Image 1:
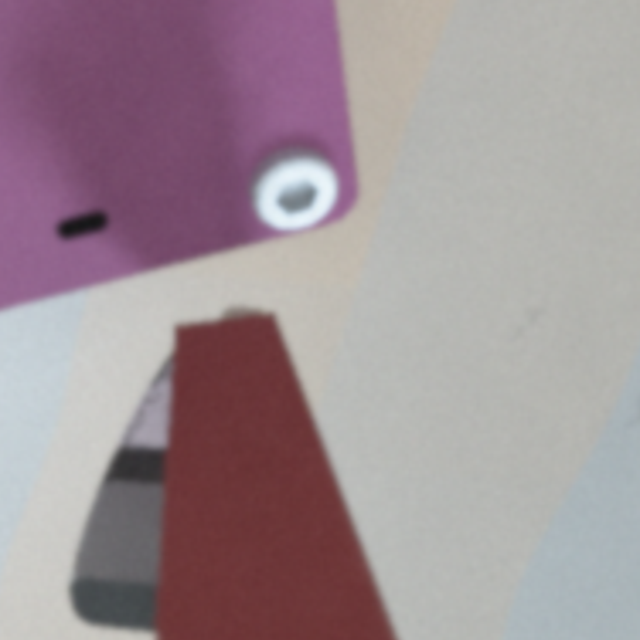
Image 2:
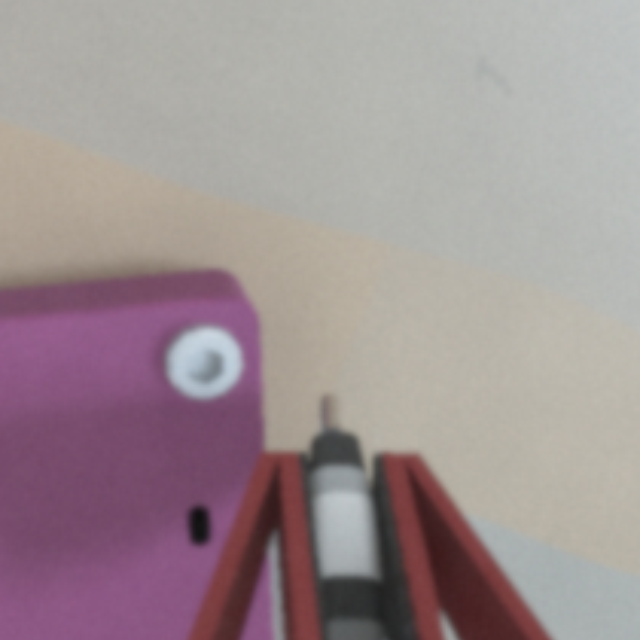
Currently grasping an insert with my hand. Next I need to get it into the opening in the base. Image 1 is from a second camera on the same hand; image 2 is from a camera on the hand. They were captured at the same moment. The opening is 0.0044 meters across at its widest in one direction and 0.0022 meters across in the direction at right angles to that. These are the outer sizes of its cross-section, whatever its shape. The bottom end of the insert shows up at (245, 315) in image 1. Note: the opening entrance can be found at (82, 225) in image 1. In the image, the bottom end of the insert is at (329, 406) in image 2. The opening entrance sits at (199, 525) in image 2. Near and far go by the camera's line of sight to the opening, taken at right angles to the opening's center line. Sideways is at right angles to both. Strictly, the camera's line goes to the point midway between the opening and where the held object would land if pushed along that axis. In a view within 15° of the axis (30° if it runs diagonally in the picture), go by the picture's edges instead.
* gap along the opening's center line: 1.2 mm
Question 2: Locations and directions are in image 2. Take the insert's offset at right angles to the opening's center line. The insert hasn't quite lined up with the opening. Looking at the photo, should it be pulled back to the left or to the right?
It should be pulled back to the left.
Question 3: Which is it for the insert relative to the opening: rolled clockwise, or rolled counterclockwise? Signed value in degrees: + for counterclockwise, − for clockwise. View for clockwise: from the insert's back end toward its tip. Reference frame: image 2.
-2
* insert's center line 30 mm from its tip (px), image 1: (146, 553)
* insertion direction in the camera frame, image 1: [-0.15, -0.55, 0.82]
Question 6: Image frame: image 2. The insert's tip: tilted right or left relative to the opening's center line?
right
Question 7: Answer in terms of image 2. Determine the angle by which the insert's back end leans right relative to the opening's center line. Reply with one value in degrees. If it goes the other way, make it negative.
-17
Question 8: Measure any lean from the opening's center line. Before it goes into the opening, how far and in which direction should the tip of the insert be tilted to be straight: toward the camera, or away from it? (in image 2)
22° away from the camera
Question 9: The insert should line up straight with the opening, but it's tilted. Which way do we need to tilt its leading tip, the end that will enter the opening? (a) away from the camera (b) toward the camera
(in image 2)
a
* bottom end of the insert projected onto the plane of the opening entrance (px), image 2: (326, 401)
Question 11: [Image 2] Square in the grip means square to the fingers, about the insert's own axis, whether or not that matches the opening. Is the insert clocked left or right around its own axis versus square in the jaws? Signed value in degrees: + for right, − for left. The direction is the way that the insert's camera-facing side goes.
0
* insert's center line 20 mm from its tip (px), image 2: (343, 591)
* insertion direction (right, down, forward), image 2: [-0.12, -0.31, 0.94]
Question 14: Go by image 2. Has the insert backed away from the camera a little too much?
No
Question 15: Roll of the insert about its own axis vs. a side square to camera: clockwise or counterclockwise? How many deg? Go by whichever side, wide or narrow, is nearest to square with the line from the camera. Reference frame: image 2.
clockwise, 7°
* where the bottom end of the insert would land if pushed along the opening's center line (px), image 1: (242, 306)
